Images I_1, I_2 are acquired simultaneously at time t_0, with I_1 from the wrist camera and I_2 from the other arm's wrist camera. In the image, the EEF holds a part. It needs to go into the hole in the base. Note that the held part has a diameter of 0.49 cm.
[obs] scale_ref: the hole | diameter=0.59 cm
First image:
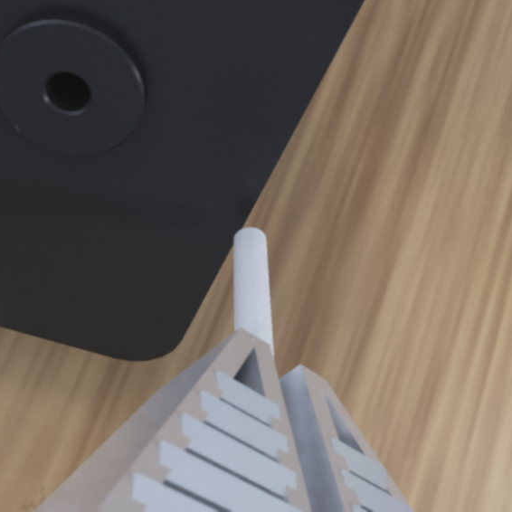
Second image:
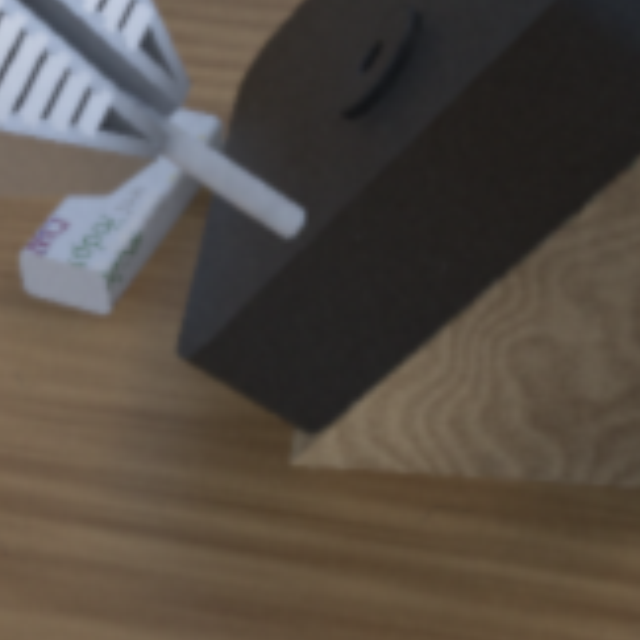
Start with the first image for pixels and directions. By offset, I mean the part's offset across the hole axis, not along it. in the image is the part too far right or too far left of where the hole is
too far right
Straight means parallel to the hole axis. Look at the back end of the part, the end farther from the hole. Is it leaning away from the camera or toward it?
Toward it
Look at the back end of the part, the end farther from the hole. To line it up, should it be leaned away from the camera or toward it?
Away
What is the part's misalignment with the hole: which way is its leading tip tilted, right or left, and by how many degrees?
Left, 2 degrees
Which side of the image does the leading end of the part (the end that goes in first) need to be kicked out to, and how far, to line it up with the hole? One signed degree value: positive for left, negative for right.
-2°
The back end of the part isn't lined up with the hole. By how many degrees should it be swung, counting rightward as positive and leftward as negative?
-2°
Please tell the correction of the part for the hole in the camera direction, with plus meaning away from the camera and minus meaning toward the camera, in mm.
-17.1 mm
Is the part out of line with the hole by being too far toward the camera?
No
